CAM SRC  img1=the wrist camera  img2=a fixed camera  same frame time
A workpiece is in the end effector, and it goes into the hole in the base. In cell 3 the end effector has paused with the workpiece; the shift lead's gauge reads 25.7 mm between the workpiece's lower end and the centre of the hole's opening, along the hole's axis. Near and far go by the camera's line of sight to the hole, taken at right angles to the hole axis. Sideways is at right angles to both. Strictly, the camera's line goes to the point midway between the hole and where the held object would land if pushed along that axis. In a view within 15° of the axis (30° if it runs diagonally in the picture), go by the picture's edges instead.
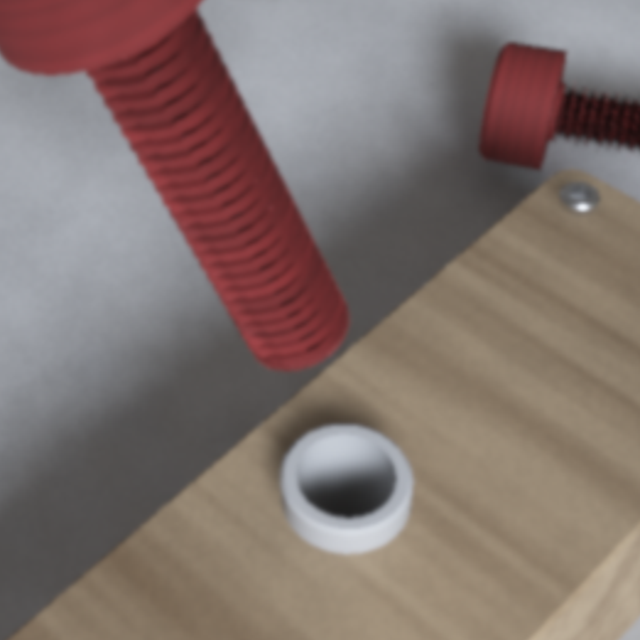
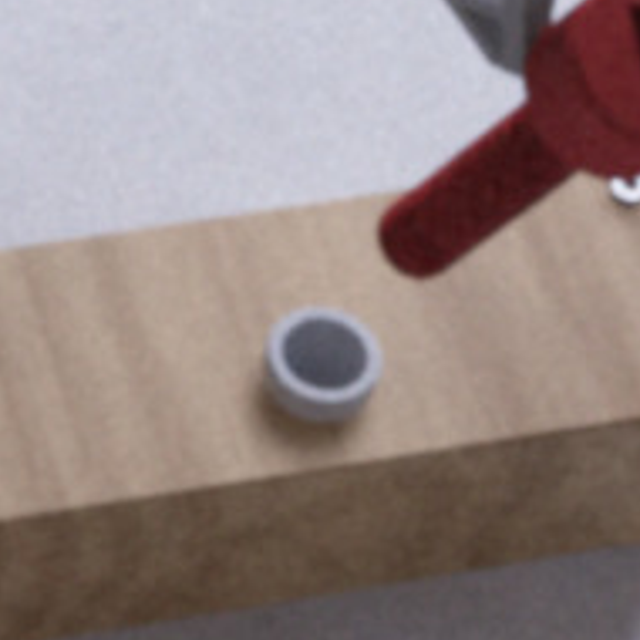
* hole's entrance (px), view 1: (346, 475)
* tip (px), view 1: (300, 330)
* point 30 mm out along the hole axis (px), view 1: (354, 287)
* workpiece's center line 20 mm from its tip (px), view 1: (218, 181)
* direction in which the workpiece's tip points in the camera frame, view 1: [0.42, 0.64, 0.65]
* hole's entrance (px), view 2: (324, 354)
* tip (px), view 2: (412, 242)
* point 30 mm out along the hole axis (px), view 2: (376, 207)
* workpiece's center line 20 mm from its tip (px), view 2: (501, 175)
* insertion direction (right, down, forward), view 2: [-0.07, 0.51, 0.86]
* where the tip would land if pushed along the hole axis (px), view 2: (366, 366)
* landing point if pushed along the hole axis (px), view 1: (299, 486)

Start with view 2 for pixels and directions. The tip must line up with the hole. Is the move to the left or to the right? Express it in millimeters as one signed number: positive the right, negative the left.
-5.1

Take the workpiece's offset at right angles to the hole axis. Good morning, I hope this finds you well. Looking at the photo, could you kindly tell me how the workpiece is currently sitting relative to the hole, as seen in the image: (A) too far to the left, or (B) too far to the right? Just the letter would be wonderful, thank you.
B
